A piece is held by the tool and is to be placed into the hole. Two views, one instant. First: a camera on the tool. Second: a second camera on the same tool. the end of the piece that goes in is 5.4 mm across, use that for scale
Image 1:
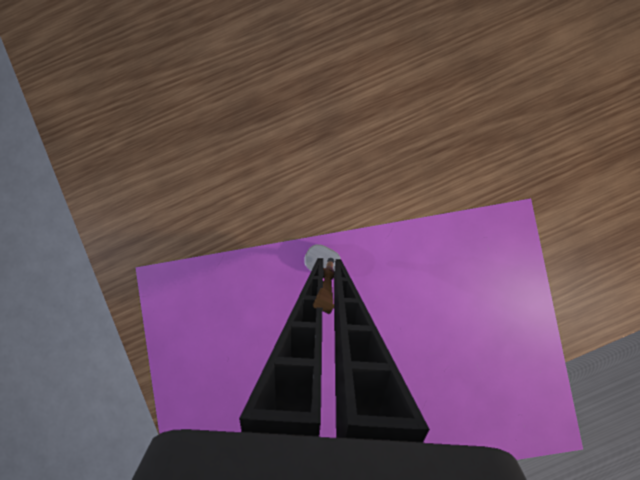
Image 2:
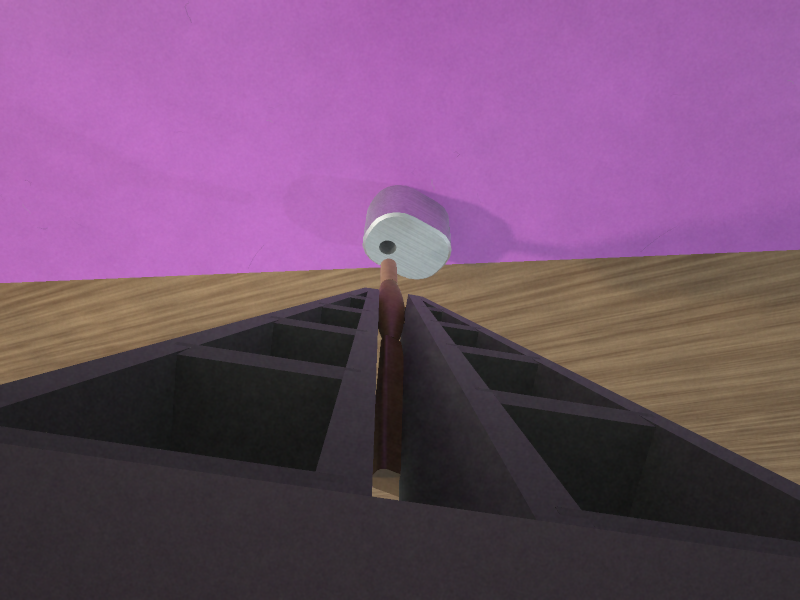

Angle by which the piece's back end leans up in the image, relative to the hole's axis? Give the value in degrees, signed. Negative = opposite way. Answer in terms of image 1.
-11
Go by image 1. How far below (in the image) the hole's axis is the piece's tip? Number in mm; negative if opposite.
2.0
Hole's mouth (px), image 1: [330, 261]
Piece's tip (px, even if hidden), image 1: [330, 264]
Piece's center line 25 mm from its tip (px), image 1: [328, 272]
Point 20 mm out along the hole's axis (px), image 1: [331, 262]
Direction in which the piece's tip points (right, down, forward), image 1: [0.08, -0.16, 0.98]
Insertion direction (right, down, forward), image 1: [0.02, 0.04, 1.00]
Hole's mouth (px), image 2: [387, 247]
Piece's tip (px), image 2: [388, 264]
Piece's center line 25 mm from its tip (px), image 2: [389, 305]
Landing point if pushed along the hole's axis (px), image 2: [390, 243]
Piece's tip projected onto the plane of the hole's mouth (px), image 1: [329, 263]
